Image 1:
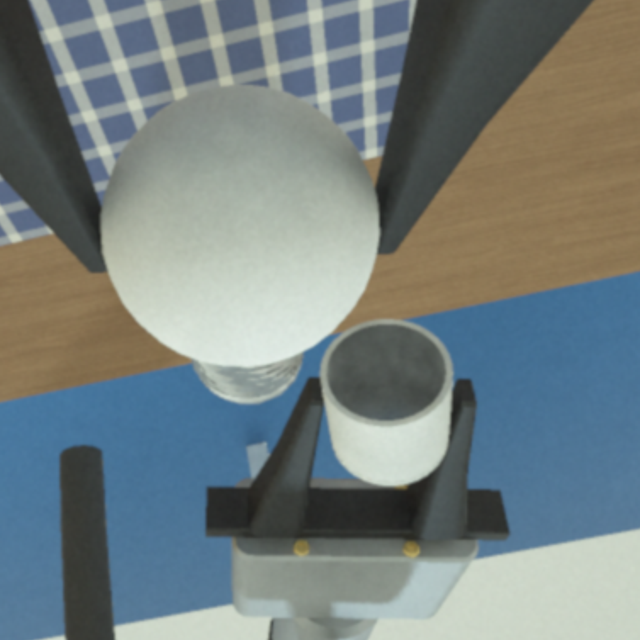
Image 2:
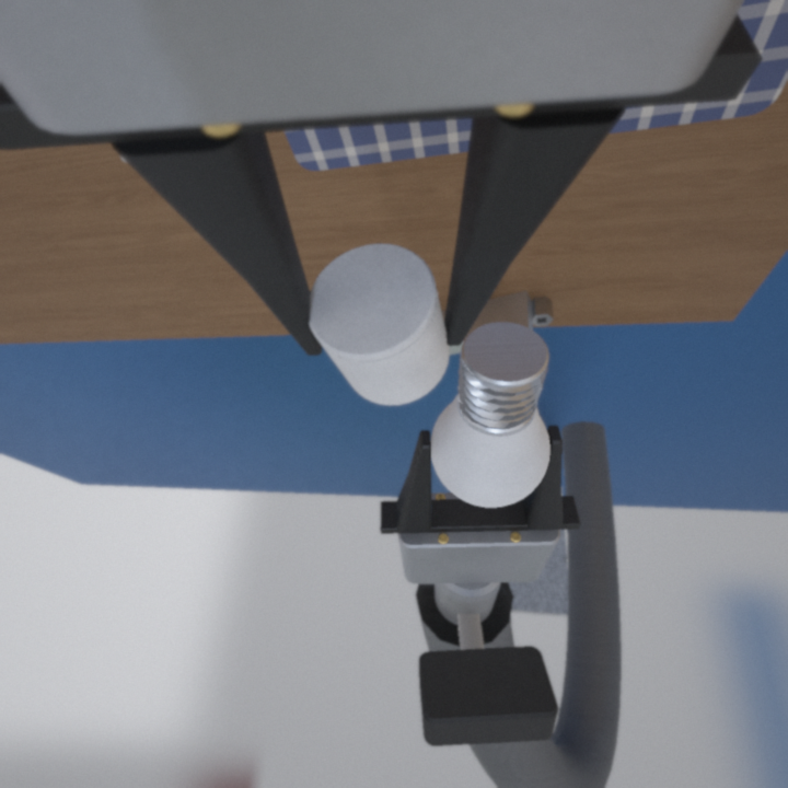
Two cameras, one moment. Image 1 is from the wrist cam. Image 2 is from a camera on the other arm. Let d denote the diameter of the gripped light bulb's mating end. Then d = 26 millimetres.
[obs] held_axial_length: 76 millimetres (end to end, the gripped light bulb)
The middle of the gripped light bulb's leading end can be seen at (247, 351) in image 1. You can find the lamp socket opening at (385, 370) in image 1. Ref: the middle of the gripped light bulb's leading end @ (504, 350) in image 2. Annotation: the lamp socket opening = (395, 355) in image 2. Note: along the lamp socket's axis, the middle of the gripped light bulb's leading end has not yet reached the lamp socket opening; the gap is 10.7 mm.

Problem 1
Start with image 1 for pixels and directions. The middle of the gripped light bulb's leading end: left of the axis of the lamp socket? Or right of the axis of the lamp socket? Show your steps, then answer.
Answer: Leading end at (247, 351), lamp socket at (385, 370)
Gap along the axis ≈ 10.7 mm
Pushed straight in, it lands at (255, 377)
Its miss has a component of 129.2 px left
Scale that way ≈ 4.28 px/mm
Offset = 129.2 / 4.28 = 30.2 mm
Answer: Left
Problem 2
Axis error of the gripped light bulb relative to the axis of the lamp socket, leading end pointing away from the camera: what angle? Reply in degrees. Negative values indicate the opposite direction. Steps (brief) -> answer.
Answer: If it were straight, the gripped light bulb would be seen about 38° from end-on
It's seen about 21° from end-on
Its back end leans 38 - 21 = 17° toward the camera, so its leading end points away from the camera
Answer: 17
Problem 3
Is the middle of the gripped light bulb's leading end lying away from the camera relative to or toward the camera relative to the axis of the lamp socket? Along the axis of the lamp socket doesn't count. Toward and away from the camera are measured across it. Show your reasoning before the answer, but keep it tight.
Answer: Image 1: leading end at (247, 351), lamp socket at (385, 370)
Image 2: leading end at (504, 350), lamp socket at (395, 355)
Let g be the gap along the axis, d the offset away from image 1's camera, and s the offset to the right in image 1
s ≈ -30.2 mm
In image 1 it looks 5.7 mm out along the axis: 0.56 g + 0.82 d + 0.13 s = 5.7
In image 2 it looks 12.0 mm out along the axis: 0.48 g - 0.81 d - 0.34 s = 12.0
Solving: g = 10.9 mm, d = 4.3 mm
Answer: Away
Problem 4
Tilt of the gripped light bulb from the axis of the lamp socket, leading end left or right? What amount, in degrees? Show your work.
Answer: Leading end at (247, 351)
50 mm back along its center line: (240, 242)
If it were straight, that would be at (197, 185)
The difference has a component of 36.1 px right
At about 5.83 px/mm, that's 36.1 / 5.83 = 6.2 mm
Its back end leans asin(6.2 / 50) = 7° that way, so its leading end points left
Answer: Left, 7°
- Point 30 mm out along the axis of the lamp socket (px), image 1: (380, 285)
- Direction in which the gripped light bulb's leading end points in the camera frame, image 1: [0.04, 0.38, 0.93]
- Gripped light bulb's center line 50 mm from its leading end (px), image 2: (489, 441)
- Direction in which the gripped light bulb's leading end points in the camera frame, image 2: [-0.08, -0.61, -0.79]
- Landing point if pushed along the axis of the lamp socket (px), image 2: (505, 332)
